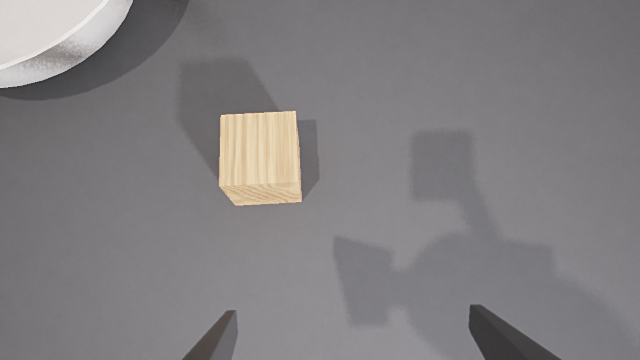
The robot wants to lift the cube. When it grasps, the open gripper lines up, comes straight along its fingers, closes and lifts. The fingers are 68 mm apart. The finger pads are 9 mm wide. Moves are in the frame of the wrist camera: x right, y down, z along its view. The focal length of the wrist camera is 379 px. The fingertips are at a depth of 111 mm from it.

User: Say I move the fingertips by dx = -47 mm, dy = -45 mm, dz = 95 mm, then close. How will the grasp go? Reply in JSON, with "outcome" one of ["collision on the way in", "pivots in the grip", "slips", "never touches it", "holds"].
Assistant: {"outcome": "never touches it"}

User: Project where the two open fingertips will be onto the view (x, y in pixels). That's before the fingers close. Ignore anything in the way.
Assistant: [188, 173] and [313, 170]

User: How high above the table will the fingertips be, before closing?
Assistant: 49 mm

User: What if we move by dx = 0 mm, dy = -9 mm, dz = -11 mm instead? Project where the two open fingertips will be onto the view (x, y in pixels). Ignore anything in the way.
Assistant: [228, 301] and [484, 295]

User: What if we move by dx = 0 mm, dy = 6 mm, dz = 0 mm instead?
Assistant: [237, 342] and [469, 336]

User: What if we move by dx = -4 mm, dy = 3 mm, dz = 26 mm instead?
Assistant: [240, 303] and [428, 298]

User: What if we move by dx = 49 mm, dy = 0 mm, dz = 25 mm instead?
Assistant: [388, 295] and [577, 290]

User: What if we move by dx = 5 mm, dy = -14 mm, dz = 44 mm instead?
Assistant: [273, 245] and [439, 242]

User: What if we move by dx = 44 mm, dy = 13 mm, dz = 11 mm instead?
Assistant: [381, 349] and [590, 344]
